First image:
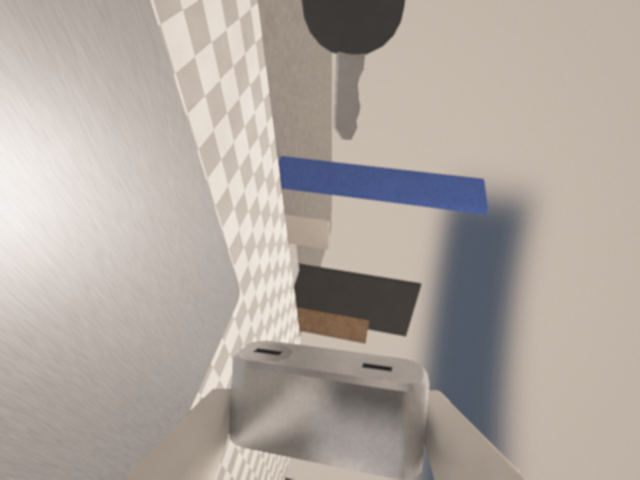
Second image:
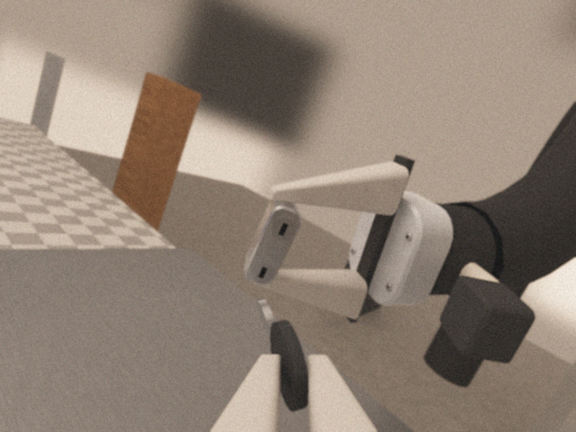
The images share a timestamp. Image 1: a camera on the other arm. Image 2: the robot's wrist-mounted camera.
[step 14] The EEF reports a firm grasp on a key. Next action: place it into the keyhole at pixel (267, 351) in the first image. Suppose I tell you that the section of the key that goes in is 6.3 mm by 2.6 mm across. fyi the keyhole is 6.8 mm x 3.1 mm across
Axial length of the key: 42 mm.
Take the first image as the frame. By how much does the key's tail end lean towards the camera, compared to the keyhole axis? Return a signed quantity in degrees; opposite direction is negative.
15
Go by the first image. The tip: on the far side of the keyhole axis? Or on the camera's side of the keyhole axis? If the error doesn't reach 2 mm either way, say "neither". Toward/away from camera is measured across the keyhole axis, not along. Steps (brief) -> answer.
The first image: tip at [346, 139], keyhole at [267, 351]
The second image: tip at [259, 300], keyhole at [262, 272]
Let g be the gap along the axis, d the offset away from the first image's camera, and s the offset to the right in the first image
s ≈ 16.5 mm
In the first image it looks 51.1 mm out along the axis: 0.94 g + 0.35 d - 0.03 s = 51.1
In the second image it looks -1.3 mm across the axis (right is positive): -0.98 d + 0.18 s = -1.3
Solving: g = 53.3 mm, d = 4.4 mm
Final answer: Far side
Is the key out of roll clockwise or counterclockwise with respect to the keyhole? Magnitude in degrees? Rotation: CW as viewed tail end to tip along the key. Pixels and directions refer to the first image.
25 deg counterclockwise
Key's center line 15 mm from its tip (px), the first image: [349, 74]
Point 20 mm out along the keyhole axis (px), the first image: [271, 271]
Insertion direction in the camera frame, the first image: [-0.06, 1.00, 0.06]
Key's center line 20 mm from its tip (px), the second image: [276, 338]
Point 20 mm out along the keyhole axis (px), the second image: [263, 292]
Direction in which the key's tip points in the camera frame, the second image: [-0.33, -0.37, 0.87]
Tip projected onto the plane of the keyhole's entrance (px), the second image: [259, 243]
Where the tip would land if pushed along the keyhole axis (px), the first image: [333, 348]
